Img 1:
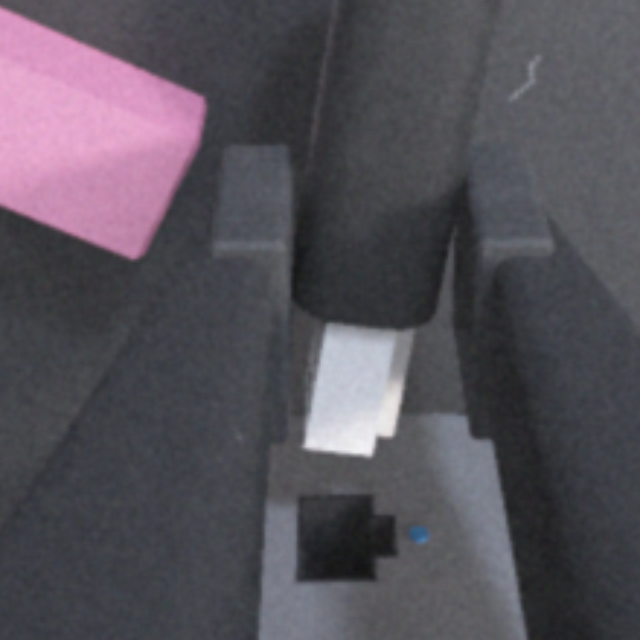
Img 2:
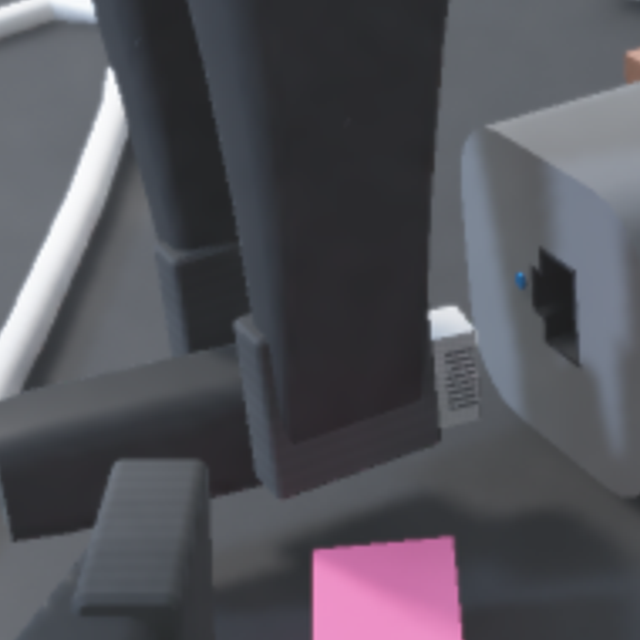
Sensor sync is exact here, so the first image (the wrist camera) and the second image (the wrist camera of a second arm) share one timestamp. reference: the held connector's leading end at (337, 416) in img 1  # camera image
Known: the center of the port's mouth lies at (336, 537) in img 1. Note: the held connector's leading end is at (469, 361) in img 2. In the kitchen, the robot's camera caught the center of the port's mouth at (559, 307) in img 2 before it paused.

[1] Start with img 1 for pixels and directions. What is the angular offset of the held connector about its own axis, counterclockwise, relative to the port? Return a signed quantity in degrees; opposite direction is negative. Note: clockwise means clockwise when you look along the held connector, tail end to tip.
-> 0.0
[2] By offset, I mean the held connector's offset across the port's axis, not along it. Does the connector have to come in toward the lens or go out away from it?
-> in
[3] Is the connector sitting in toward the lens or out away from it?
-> out
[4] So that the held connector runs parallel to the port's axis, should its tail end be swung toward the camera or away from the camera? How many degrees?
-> 0.9° away
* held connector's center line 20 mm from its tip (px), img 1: (369, 245)
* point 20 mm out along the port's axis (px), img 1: (336, 369)
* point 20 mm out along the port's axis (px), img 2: (408, 358)
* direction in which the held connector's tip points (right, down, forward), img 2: [0.93, -0.21, 0.30]
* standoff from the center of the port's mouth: 12.3 mm
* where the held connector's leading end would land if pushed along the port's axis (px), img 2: (560, 330)
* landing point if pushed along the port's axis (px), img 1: (336, 516)
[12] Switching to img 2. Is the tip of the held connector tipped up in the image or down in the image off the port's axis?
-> down
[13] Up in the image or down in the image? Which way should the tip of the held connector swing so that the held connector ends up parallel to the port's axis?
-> up
